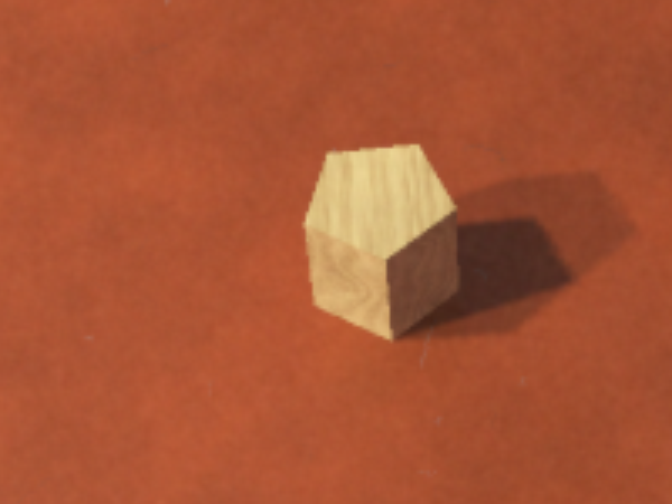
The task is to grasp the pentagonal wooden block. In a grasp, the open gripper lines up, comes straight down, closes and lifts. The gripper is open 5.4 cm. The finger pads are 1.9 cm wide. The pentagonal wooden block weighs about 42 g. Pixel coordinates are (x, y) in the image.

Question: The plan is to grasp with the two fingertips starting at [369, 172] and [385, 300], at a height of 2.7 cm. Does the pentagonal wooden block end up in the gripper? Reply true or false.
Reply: true
